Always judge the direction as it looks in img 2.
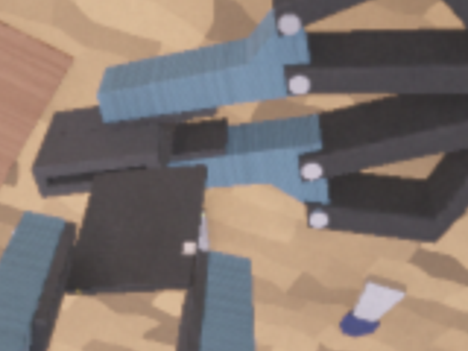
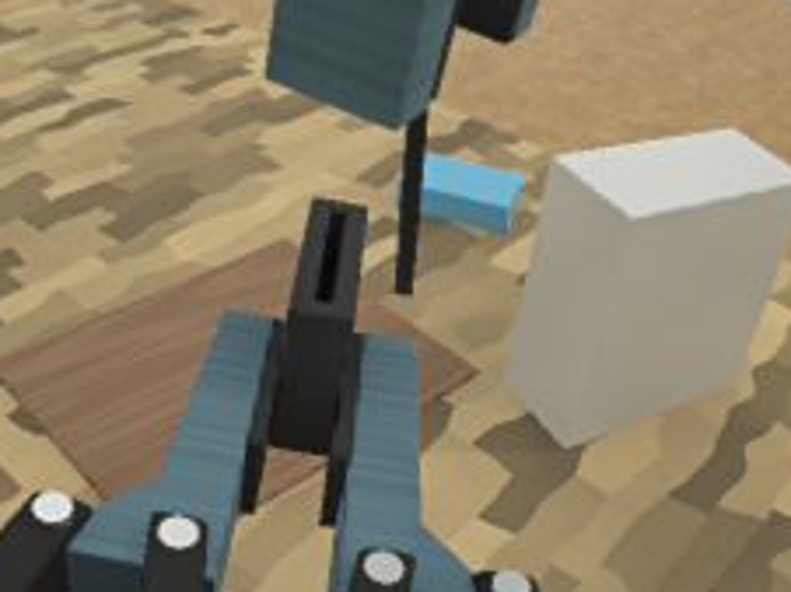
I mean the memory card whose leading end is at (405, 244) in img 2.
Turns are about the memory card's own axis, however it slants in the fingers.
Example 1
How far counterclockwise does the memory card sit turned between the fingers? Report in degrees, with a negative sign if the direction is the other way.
23
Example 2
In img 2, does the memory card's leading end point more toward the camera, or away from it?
Away
